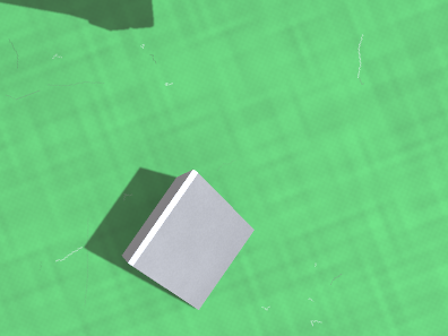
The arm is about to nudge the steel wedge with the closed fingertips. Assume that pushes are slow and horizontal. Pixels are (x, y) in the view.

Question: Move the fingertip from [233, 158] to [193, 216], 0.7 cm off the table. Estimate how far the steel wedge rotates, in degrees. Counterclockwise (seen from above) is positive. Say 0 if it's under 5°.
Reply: 0

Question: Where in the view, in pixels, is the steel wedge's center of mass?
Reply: [181, 236]

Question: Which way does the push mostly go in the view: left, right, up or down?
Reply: down
